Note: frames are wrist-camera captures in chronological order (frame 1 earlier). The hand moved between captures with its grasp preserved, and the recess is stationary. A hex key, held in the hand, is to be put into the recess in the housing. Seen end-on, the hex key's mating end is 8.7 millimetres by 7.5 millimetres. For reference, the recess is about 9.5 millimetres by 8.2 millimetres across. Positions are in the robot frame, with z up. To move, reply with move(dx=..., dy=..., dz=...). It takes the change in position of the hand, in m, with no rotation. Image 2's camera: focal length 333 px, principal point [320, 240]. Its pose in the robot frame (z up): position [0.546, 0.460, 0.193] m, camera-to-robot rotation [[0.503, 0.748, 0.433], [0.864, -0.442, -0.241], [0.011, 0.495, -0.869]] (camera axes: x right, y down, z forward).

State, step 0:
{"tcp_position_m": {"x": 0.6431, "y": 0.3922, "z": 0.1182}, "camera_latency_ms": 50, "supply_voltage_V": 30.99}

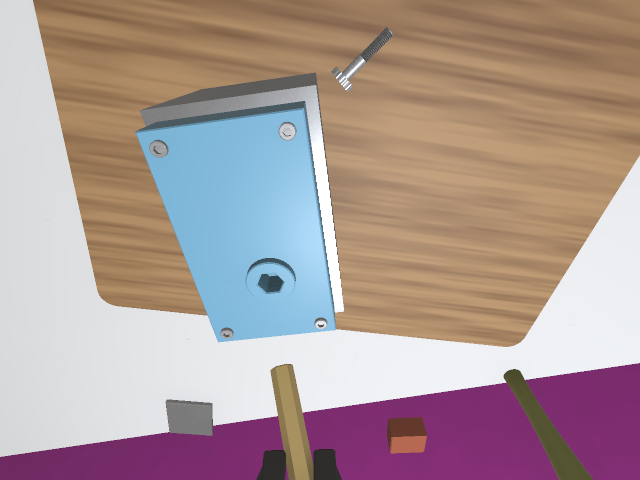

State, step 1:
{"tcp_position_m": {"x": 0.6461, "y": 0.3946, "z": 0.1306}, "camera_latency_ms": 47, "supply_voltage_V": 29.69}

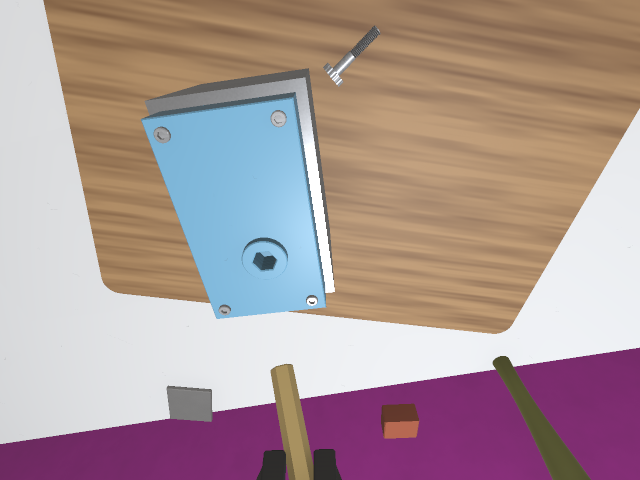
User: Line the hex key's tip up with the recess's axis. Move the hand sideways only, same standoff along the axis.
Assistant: move(dx=-0.0324, dy=0.0114, dz=0.0000)

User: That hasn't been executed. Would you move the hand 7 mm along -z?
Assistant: move(dx=0.0000, dy=0.0000, dz=-0.0070)
